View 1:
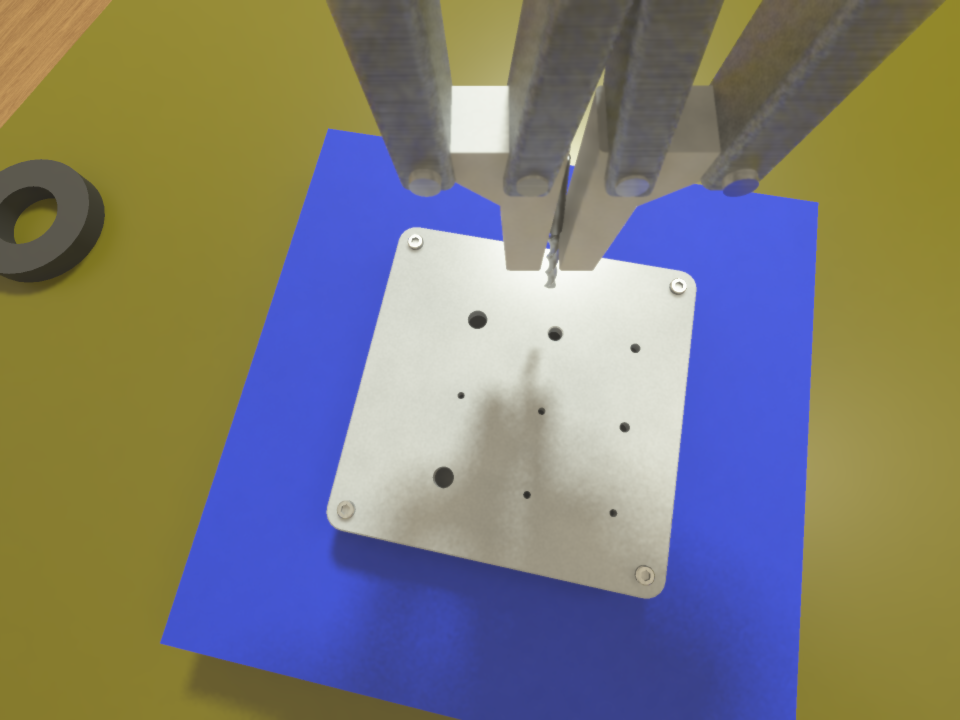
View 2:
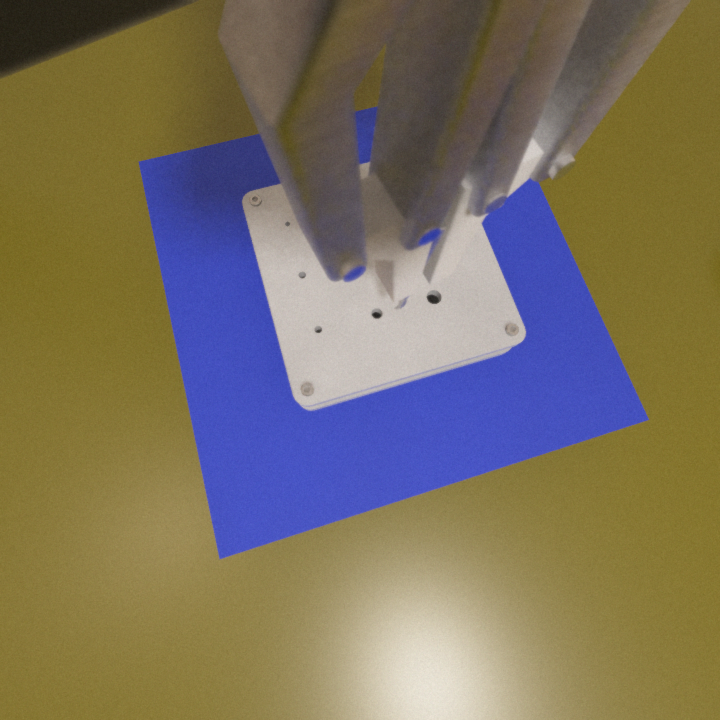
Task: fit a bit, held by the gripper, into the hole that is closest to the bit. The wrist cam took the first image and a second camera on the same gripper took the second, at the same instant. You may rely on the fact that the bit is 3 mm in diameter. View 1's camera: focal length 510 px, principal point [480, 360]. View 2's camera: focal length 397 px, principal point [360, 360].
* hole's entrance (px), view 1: [555, 333]
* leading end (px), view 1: [549, 286]
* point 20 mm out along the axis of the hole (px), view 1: [563, 308]
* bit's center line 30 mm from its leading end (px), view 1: [555, 220]
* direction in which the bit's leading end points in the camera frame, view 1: [0.09, 0.29, 0.95]
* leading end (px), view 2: [398, 307]
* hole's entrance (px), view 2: [376, 313]
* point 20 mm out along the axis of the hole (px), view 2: [380, 291]
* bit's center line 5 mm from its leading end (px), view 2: [401, 301]
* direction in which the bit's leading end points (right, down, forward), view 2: [-0.08, 0.23, 0.97]
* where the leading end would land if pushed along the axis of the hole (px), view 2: [393, 325]
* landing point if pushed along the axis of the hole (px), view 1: [543, 311]
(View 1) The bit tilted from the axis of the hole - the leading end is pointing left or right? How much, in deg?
right, 3 degrees
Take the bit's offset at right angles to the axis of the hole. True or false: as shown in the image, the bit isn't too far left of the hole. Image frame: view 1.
False
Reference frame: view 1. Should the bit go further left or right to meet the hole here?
right
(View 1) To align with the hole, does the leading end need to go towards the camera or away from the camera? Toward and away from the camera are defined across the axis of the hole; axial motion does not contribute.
towards
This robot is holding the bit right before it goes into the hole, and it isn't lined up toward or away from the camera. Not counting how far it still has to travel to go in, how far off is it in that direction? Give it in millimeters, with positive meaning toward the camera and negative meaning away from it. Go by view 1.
-5.8 mm
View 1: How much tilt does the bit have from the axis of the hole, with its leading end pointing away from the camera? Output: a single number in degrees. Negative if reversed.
-1
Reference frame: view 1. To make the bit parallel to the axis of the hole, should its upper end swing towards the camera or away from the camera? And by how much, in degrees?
towards, 1 degree
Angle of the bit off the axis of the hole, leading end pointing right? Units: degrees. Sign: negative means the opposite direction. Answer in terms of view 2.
-4
